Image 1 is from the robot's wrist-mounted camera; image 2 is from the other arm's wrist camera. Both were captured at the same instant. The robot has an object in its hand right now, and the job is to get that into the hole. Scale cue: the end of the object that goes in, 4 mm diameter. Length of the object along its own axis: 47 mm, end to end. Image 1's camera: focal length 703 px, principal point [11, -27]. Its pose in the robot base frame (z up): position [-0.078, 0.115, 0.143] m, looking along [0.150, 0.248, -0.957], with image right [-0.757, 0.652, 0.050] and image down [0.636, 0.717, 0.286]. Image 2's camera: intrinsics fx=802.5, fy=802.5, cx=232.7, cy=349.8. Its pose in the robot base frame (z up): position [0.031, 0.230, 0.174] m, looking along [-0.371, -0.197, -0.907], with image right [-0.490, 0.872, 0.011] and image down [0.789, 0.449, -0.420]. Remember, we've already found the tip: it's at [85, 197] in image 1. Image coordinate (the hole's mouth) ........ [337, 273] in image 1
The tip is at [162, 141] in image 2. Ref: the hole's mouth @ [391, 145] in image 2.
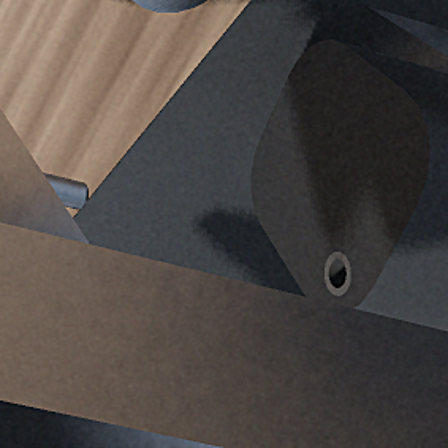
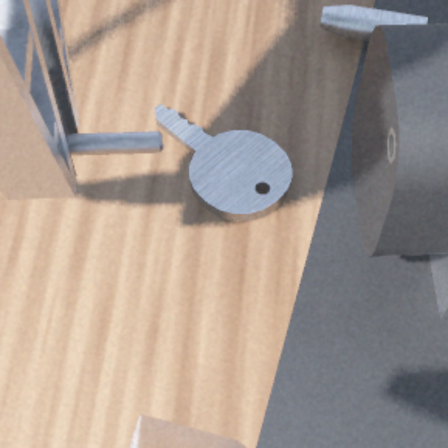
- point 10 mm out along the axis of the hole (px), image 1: [280, 259]
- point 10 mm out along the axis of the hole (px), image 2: [338, 147]
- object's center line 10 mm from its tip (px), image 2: [109, 143]
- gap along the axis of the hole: 43.0 mm
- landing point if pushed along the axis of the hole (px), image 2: [389, 134]
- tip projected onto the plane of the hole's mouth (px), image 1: [344, 259]

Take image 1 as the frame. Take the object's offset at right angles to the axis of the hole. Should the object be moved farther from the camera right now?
Yes

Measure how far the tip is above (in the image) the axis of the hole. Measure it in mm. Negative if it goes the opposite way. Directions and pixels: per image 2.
2.0

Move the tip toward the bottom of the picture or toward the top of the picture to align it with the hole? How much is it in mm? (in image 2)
2.0 mm down
